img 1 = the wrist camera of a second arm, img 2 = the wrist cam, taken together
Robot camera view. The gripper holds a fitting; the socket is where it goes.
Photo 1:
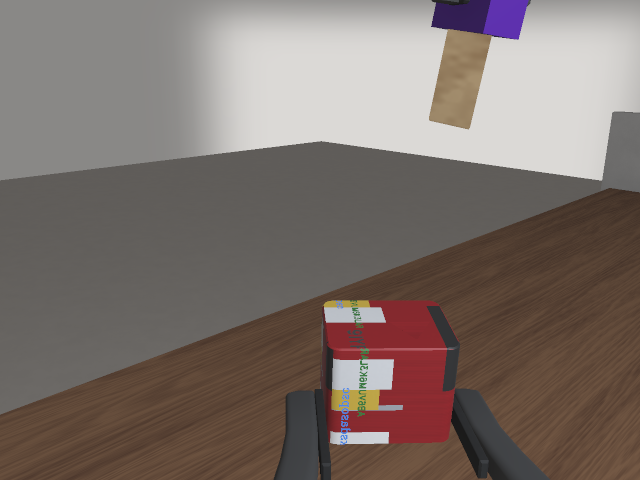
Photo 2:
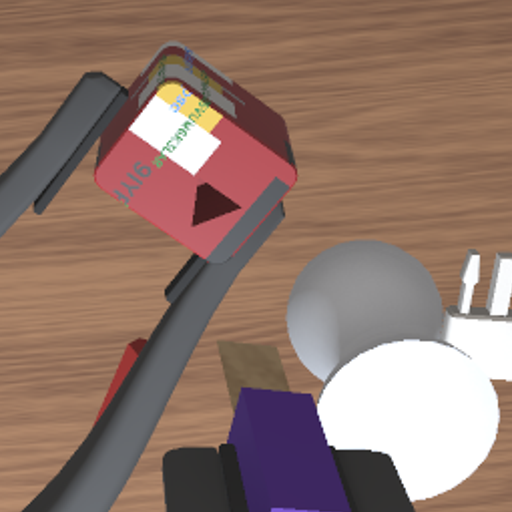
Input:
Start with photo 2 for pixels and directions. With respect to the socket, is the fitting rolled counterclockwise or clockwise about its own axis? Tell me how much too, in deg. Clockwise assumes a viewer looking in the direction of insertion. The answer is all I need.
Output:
26° counterclockwise

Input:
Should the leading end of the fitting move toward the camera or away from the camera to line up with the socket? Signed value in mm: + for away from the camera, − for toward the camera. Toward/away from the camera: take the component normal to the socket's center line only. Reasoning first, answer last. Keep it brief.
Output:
Photo 2: tip at (242, 357), socket at (210, 204)
Photo 1: tip at (452, 124), socket at (411, 327)
Let g be the gap along the axis, d the offset away from photo 2's camera, and s the offset to the right in photo 2
s ≈ 3.4 mm
In photo 2 it looks 23.6 mm out along the axis: 0.4 g + 0.92 d - 0.02 s = 23.6
In photo 1 it looks 45.1 mm out along the axis: 0.88 g - 0.27 d + 0.39 s = 45.1
Solving: g = 50.9 mm, d = 3.6 mm
Final answer: -3.6

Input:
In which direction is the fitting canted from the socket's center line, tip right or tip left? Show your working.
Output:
Tip at (242, 357)
30 mm back along its center line: (277, 489)
If it were straight, that would be at (253, 476)
The difference has a component of 23.0 px right
At about 7.71 px/mm, that's 23.0 / 7.71 = 3.0 mm
Its tail end leans asin(3.0 / 30) = 6° that way, so its tip points left
Final answer: Left

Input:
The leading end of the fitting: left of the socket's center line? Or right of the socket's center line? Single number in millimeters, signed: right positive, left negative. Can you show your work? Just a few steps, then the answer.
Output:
Tip at (242, 357), socket at (210, 204)
Gap along the axis ≈ 50.8 mm
Pushed straight in, it lands at (230, 220)
Its miss has a component of 18.0 px right
Scale that way ≈ 5.24 px/mm
Offset = 18.0 / 5.24 = 3.4 mm
Final answer: 3.4

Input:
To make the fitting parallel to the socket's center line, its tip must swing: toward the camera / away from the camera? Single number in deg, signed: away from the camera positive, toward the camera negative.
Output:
5

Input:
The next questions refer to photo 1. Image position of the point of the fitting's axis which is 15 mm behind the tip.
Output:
(468, 54)

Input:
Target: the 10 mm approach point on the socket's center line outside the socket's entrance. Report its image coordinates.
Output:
(415, 291)

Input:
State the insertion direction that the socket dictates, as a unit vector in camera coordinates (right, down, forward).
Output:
[-0.02, 0.94, 0.35]

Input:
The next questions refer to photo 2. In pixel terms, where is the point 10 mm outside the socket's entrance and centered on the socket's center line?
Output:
(212, 225)

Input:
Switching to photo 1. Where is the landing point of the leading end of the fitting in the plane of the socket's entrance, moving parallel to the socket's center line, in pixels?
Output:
(432, 328)
